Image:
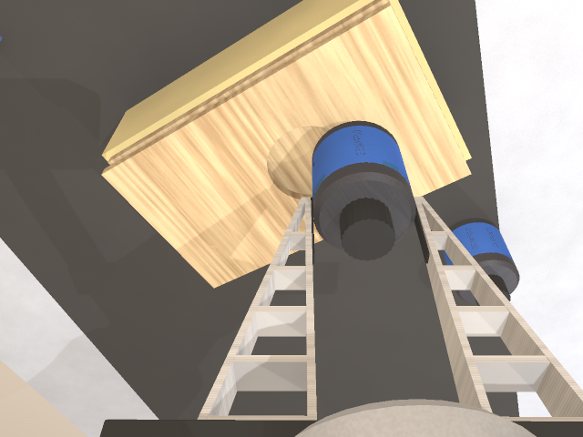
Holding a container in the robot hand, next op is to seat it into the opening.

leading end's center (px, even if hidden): (355, 158)
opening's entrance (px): (310, 165)
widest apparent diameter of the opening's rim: 88 px
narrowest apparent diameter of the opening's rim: 74 px
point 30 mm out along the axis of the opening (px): (312, 206)
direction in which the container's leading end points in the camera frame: [0.02, -0.61, 0.79]
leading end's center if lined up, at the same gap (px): (311, 175)
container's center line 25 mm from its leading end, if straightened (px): (360, 193)
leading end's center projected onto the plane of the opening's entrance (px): (353, 147)

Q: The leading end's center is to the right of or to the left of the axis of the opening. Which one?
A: right

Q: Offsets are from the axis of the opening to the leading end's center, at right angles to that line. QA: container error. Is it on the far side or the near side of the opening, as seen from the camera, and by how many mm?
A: Near side, 6.7 mm
